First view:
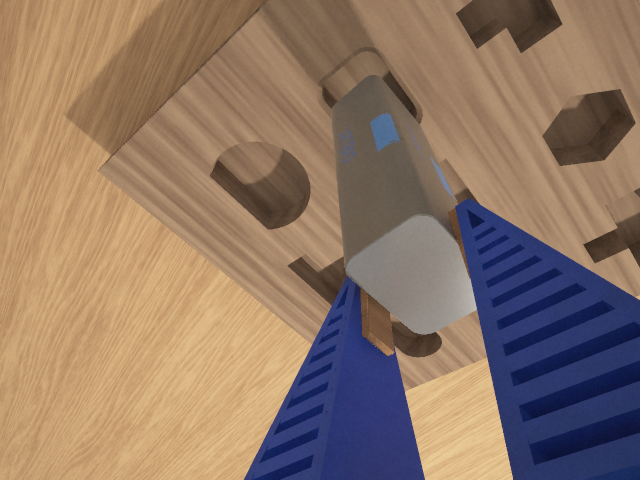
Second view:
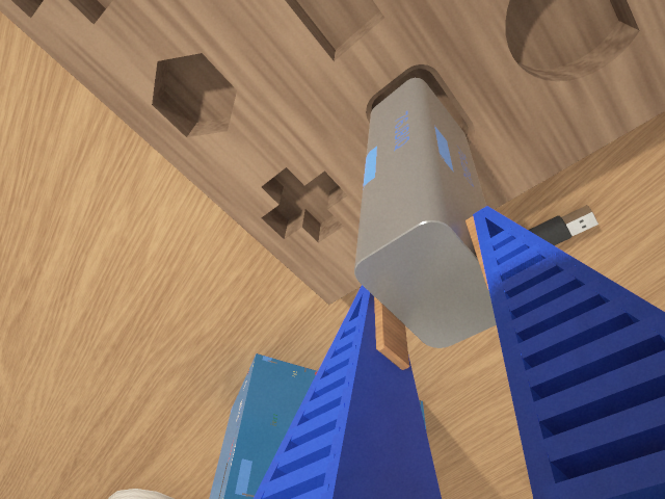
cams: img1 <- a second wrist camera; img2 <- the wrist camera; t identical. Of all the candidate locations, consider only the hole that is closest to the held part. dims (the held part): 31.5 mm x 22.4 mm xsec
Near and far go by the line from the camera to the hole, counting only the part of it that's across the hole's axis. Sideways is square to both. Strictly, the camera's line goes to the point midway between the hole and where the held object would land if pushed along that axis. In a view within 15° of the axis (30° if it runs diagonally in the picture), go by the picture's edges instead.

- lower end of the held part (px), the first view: (376,122)
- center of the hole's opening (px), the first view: (369,105)
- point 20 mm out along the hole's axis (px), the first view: (372,126)
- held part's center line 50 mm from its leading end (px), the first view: (397,194)
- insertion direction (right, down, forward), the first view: [0.05, -0.60, 0.79]
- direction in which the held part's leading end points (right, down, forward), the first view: [-0.01, -0.61, 0.80]
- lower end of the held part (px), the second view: (418,127)
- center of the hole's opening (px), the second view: (420,123)
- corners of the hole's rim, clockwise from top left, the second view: (364,109), (424,62), (475,136), (417,174)
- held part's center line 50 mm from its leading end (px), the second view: (426,201)
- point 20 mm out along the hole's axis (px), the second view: (427,146)
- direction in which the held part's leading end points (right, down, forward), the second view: [0.11, -0.60, 0.79]
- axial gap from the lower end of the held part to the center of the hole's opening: 10.7 mm
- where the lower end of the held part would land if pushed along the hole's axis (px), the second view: (415,116)
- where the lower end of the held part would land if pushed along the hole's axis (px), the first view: (375,111)

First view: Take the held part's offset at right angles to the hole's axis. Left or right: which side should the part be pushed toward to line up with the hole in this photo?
left

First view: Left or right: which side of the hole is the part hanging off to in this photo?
right

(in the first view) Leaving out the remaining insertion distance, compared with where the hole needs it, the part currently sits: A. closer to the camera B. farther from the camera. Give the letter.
B

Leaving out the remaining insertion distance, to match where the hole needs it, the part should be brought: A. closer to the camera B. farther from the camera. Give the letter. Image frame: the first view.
A

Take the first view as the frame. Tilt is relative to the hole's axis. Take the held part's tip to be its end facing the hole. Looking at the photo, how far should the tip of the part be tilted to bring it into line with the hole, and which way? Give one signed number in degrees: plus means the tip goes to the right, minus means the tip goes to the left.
3°

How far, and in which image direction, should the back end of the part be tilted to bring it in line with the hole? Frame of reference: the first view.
3° to the left

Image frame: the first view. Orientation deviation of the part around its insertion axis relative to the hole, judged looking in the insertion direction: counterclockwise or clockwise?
counterclockwise

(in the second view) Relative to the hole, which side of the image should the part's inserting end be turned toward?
Left

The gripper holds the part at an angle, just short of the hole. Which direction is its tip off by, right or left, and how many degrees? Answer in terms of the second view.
Right, 3 degrees
